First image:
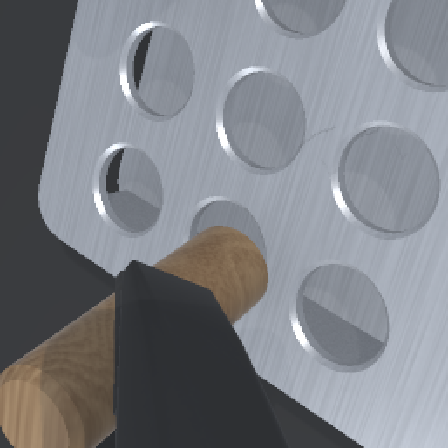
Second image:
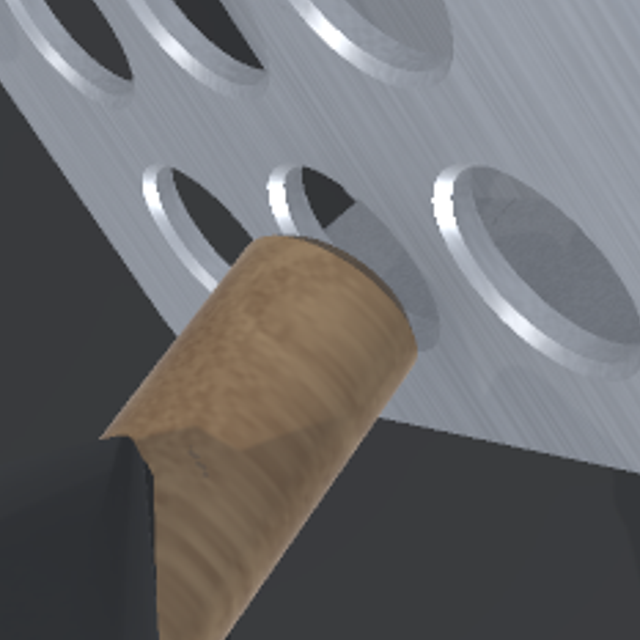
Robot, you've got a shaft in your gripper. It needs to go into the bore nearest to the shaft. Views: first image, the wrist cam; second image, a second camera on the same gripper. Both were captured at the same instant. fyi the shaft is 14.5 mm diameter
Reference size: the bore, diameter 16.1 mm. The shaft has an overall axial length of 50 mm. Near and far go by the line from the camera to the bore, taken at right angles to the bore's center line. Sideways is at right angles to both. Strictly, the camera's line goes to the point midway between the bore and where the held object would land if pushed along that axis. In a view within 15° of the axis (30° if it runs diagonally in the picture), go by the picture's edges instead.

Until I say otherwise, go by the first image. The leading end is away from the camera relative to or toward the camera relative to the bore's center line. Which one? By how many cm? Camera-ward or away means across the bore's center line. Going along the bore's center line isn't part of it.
toward, 0.5 cm

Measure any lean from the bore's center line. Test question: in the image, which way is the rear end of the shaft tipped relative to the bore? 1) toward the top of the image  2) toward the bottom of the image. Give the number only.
2

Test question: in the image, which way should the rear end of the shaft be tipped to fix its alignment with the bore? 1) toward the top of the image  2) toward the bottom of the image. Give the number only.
1

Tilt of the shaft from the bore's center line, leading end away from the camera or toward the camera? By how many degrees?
away, 2°

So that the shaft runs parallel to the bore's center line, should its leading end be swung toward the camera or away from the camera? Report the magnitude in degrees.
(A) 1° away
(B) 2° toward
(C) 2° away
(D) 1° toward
B
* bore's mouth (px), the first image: (222, 247)
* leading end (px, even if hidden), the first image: (232, 264)
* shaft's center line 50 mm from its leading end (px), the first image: (32, 422)
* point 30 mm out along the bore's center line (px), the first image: (98, 284)
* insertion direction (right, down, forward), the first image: [0.68, -0.09, 0.73]
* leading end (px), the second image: (339, 293)
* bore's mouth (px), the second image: (351, 258)
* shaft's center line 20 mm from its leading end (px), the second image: (183, 506)
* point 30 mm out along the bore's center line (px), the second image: (53, 518)
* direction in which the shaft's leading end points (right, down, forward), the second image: [0.58, -0.69, 0.44]
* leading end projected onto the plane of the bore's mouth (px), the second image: (385, 252)
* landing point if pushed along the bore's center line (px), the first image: (249, 258)

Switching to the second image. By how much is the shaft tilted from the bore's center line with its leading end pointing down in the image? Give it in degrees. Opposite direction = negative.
-11

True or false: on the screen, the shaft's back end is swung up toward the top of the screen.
False
